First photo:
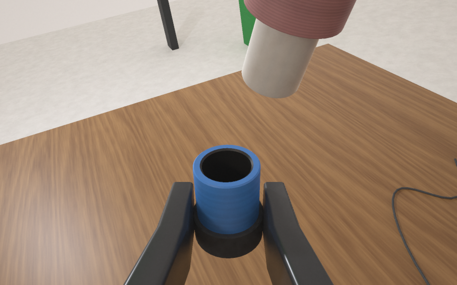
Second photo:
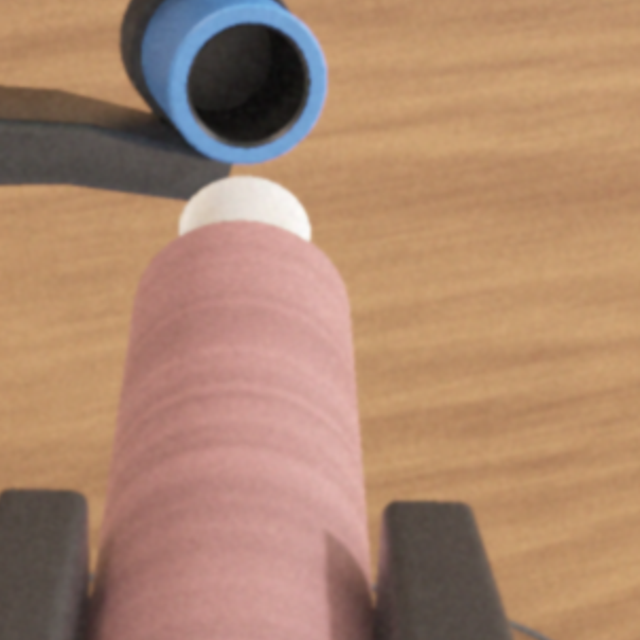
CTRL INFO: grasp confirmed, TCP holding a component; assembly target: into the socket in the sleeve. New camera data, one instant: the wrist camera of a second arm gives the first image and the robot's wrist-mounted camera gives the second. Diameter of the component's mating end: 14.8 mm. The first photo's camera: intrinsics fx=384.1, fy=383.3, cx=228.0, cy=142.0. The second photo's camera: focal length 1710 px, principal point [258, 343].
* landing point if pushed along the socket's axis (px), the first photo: [265, 172]
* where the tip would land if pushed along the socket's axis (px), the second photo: [190, 163]
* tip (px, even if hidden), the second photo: [243, 233]
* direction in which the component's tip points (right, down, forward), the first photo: [-0.20, 0.67, 0.71]
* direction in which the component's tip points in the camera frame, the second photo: [0.01, -0.50, 0.86]
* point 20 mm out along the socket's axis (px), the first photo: [224, 108]
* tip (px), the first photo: [269, 79]
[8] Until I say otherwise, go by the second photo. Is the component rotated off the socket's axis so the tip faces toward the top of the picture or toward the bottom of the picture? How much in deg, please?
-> up, 8.9 deg
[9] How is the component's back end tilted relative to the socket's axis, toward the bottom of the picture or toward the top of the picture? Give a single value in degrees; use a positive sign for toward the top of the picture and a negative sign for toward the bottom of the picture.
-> -8.9
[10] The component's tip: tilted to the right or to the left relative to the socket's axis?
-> right
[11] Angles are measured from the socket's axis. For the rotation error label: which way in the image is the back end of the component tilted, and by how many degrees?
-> Left, 13.5°
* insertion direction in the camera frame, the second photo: [-0.23, -0.36, 0.91]
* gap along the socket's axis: 0.0307 m
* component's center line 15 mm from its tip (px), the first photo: [288, 26]
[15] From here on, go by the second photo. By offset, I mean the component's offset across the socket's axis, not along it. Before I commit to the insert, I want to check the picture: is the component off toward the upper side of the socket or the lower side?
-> It's off toward the lower side in the picture.
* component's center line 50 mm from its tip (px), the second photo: [235, 490]
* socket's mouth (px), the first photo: [226, 164]
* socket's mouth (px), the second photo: [248, 86]
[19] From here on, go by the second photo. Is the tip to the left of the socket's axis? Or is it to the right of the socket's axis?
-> left
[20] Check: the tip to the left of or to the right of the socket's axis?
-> left
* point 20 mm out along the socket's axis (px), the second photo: [287, 123]
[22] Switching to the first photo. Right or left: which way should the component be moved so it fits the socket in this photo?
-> left
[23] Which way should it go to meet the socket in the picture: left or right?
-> Left
